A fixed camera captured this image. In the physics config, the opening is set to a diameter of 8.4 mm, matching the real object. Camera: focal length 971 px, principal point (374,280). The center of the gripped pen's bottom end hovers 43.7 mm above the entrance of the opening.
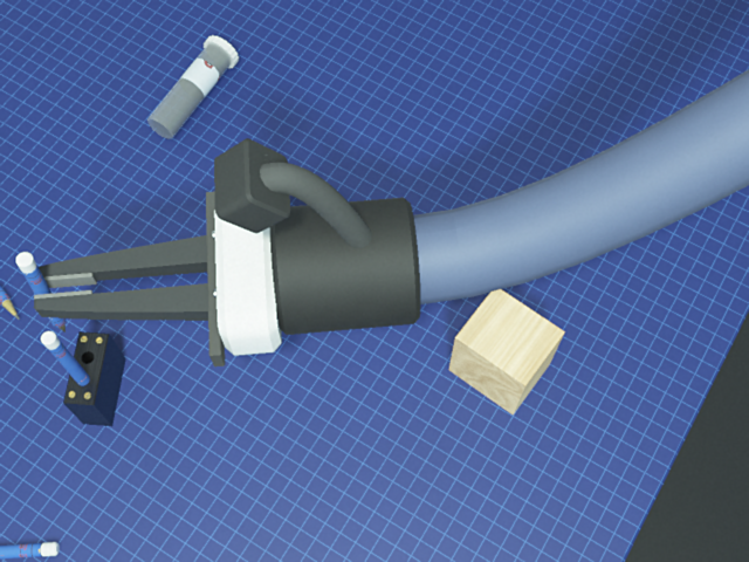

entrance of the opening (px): (87,357)
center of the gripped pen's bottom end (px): (64,331)
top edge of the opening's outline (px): (88,351)
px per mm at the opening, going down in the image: 1.5
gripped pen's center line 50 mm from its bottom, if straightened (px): (37,297)
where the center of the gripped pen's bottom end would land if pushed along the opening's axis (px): (85,357)
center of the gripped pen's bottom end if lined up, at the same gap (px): (67,331)

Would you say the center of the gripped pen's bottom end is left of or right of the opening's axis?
left

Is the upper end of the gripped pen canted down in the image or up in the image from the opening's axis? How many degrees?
0°

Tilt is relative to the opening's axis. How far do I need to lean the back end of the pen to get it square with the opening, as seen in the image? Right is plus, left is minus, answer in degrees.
-5°

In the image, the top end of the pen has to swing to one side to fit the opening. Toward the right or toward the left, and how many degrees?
Toward the left, 5°
